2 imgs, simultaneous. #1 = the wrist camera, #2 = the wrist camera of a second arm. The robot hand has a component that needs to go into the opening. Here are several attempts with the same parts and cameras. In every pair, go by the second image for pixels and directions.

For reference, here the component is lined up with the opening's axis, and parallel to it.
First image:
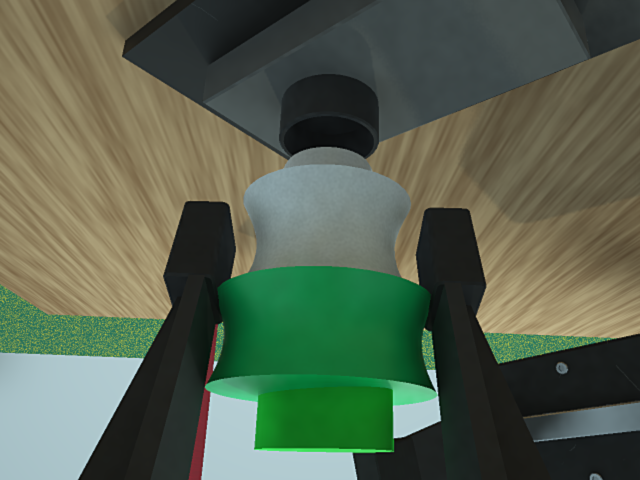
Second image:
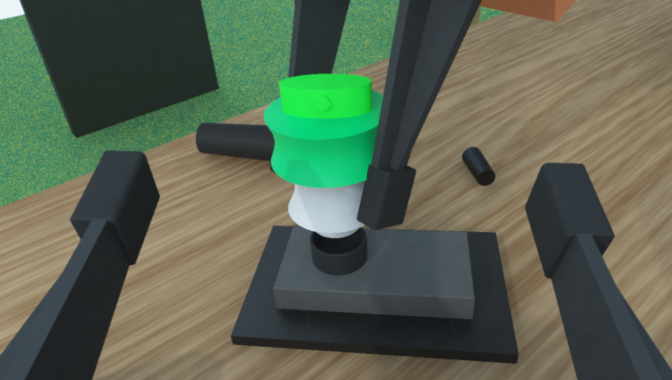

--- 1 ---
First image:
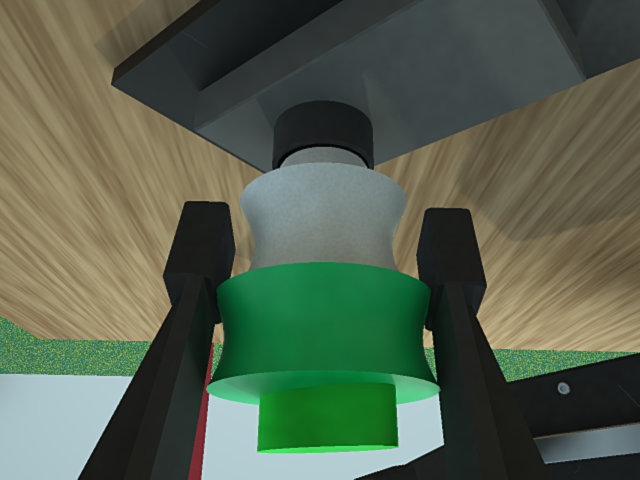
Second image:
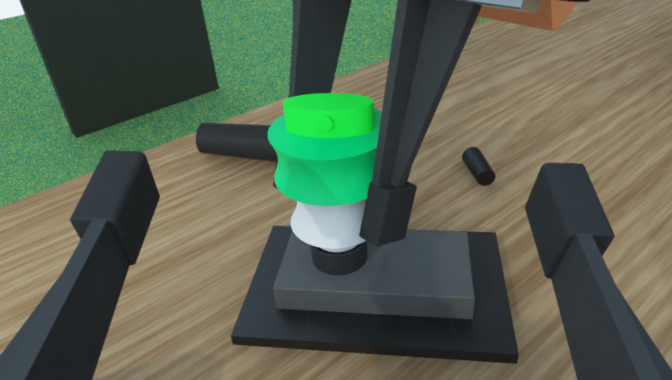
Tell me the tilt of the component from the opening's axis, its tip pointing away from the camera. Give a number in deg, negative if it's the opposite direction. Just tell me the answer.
+0.4

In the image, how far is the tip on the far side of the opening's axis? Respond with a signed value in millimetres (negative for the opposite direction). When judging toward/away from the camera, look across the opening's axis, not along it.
-0.1

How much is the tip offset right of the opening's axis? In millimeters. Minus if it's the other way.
+0.1
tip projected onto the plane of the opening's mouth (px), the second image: (338, 237)

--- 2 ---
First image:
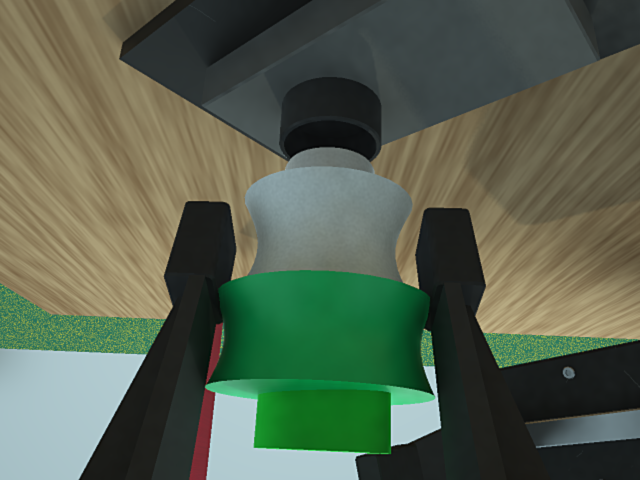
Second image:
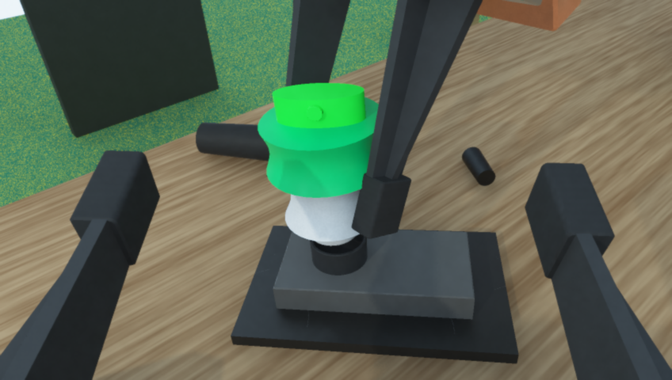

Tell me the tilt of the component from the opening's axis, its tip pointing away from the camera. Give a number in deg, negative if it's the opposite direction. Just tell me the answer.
+0.3

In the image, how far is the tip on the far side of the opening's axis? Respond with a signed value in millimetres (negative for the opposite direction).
-1.3

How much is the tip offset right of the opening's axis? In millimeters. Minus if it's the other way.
-1.4
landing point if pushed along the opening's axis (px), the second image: (334, 239)

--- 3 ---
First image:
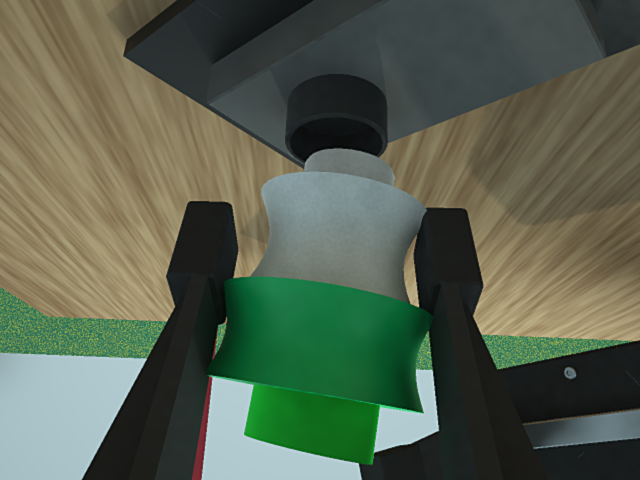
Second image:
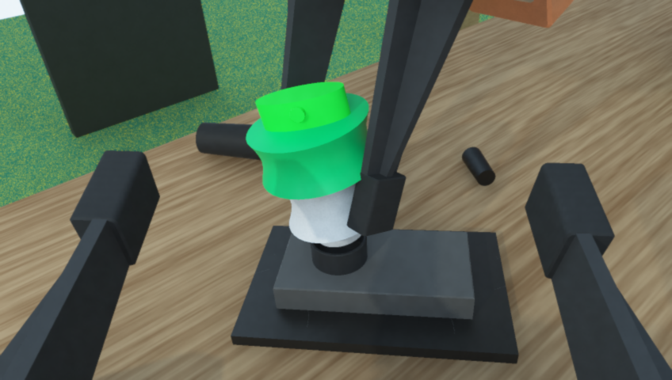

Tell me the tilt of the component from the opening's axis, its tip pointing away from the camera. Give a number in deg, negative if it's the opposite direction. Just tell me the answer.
-1.8

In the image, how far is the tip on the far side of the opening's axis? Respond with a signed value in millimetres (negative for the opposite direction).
-3.6

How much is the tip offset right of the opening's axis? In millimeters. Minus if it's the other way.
+1.3
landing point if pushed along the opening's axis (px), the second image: (341, 241)

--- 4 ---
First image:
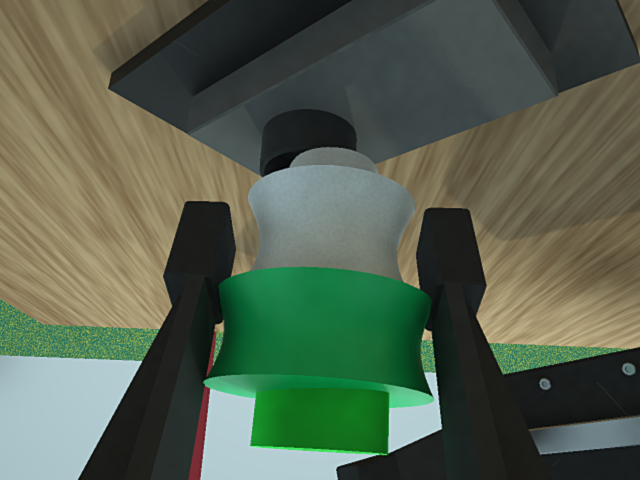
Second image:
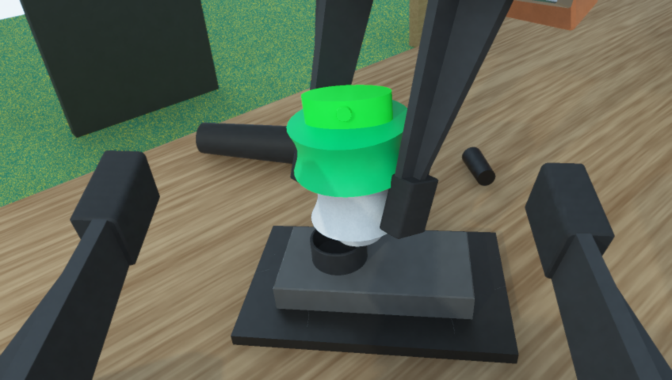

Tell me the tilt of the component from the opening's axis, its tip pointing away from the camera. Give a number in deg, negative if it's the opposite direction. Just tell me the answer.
-1.1

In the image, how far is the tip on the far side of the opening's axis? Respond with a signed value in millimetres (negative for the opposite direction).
-0.4

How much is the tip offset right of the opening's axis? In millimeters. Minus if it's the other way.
+9.6
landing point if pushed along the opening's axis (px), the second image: (359, 235)
